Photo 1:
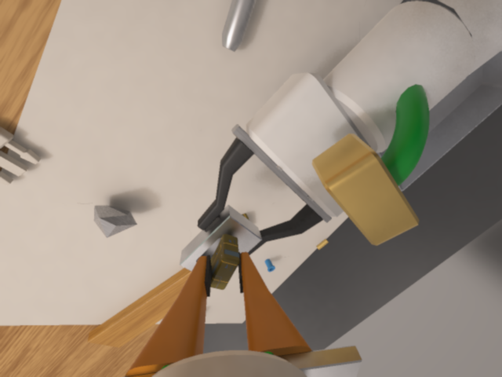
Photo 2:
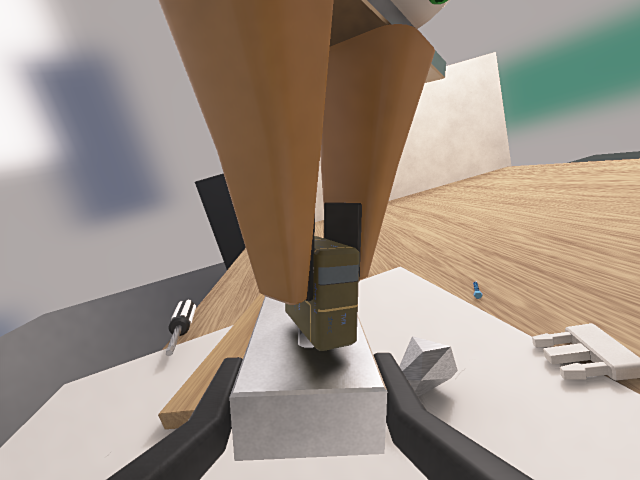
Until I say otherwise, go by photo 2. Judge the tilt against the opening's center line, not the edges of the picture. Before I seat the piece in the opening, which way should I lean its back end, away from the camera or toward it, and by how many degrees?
Toward the camera, by 4 degrees.
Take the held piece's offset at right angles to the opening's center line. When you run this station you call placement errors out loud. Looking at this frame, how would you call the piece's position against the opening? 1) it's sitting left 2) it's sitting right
1
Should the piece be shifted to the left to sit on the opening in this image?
No
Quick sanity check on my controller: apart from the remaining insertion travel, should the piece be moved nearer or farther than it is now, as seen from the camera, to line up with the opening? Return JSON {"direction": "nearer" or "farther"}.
{"direction": "farther"}
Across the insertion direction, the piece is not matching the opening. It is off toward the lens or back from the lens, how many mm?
Toward the lens, 9 mm.
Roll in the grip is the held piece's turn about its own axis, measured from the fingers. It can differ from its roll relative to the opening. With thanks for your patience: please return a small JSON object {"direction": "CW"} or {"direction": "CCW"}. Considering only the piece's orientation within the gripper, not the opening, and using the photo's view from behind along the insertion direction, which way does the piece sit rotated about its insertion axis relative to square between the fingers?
{"direction": "CW"}
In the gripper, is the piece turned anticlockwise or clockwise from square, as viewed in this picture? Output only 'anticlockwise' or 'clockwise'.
clockwise
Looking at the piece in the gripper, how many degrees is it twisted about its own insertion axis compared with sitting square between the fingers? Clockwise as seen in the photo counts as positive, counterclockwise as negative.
27°
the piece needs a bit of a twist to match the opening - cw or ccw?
cw
